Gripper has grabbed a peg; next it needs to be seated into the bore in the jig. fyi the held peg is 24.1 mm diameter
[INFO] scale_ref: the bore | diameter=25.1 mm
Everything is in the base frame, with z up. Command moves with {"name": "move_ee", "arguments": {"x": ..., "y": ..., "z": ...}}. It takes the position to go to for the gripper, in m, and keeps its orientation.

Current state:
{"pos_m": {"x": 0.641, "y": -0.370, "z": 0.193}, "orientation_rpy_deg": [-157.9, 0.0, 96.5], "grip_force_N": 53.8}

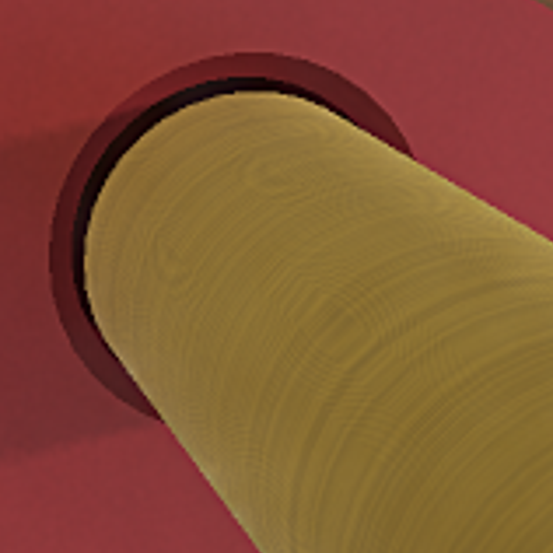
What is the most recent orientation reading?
[-157.9, 0.0, 96.5]
